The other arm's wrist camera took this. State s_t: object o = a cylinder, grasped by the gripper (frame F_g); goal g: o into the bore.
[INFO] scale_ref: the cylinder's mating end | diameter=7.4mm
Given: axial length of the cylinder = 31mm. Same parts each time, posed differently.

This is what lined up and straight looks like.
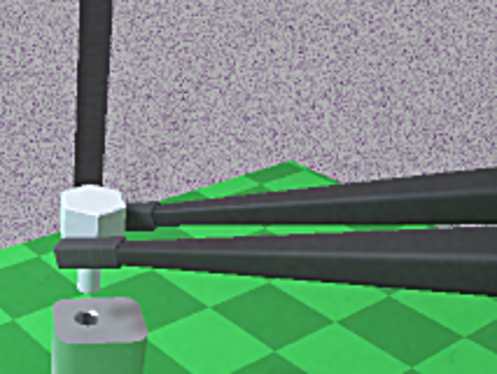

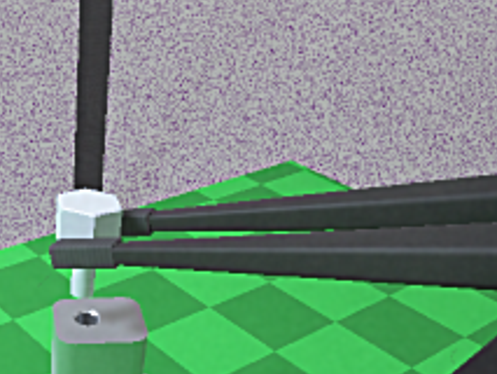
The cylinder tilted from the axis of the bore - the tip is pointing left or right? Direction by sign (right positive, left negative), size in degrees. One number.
-2
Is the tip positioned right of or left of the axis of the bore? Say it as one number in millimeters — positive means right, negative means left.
-2
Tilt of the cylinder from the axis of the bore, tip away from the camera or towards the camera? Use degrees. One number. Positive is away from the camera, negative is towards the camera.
-4
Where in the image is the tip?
(82, 292)
